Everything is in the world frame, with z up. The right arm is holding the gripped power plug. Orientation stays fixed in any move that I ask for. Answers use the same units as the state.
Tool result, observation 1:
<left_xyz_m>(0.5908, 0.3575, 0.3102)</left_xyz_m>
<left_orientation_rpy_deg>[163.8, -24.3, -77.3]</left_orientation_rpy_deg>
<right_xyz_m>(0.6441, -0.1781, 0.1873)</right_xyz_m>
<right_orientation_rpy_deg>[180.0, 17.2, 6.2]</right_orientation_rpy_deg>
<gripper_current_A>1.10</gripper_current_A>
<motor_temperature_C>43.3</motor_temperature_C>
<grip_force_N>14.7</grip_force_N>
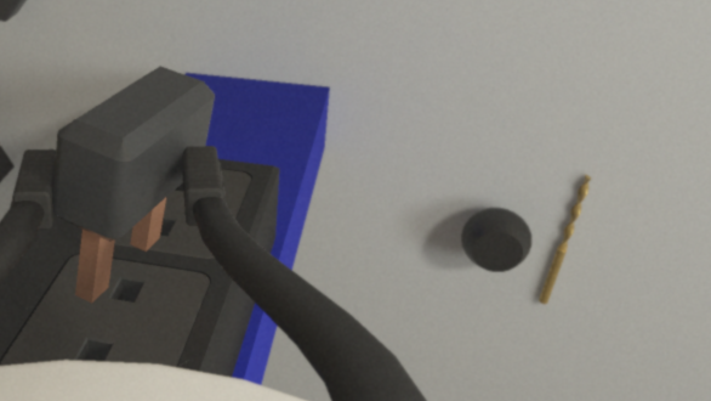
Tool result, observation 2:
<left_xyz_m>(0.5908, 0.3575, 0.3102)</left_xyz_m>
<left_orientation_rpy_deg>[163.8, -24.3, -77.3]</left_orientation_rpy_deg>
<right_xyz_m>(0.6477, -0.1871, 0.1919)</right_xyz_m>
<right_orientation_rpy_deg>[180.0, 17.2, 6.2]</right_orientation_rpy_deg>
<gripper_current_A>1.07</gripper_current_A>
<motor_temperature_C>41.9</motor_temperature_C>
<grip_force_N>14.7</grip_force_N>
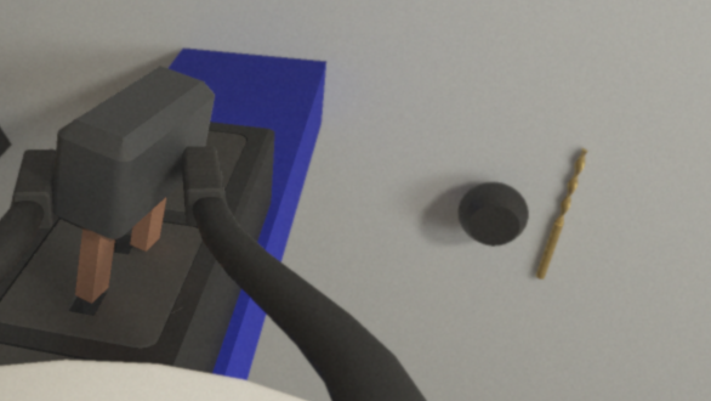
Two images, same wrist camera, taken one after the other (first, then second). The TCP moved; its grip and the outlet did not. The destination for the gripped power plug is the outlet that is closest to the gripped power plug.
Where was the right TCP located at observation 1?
(0.6441, -0.1781, 0.1873)
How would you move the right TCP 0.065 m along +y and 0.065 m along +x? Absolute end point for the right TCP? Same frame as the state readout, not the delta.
(0.7127, -0.1221, 0.1919)
